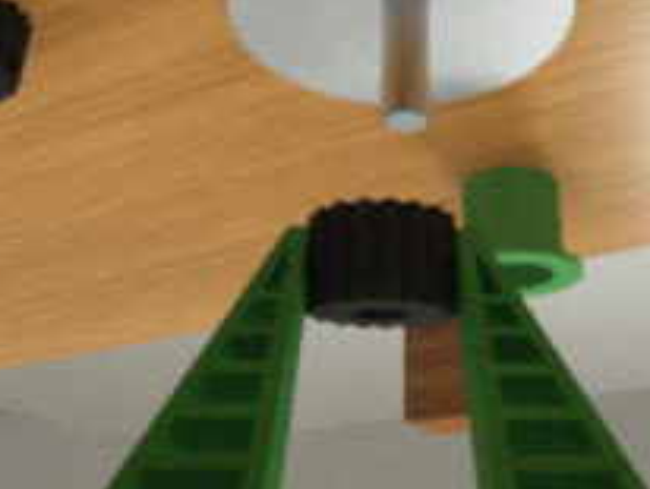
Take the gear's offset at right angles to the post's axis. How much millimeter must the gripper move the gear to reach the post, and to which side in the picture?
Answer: 3.8 mm to the right
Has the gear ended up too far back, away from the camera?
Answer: No
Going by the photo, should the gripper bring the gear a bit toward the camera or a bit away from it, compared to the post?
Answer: A bit away from the camera, 7.4 mm.
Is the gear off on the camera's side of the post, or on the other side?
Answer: the camera's side
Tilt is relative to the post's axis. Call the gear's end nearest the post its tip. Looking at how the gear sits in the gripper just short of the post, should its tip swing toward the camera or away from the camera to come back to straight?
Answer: Its tip should swing 6° away from the camera.
